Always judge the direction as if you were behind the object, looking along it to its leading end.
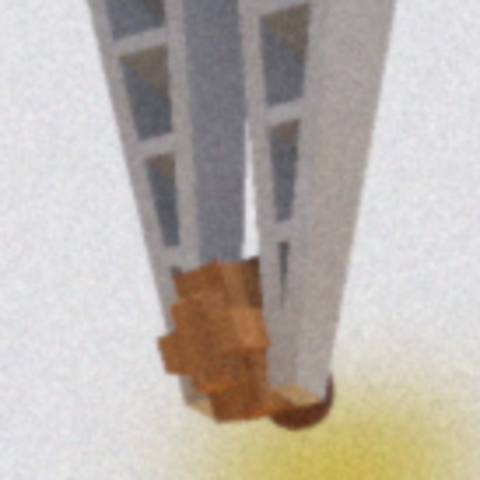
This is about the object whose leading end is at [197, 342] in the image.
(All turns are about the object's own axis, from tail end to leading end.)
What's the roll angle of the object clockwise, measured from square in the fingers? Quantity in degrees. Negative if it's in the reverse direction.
8

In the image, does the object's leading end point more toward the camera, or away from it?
toward
